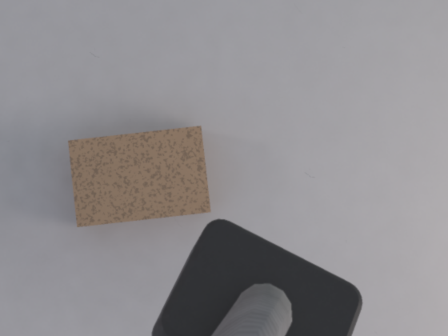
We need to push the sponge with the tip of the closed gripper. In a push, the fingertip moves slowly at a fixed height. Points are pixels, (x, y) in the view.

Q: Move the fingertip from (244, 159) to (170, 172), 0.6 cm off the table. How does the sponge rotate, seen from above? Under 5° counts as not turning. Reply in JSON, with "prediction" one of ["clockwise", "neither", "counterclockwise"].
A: {"prediction": "neither"}
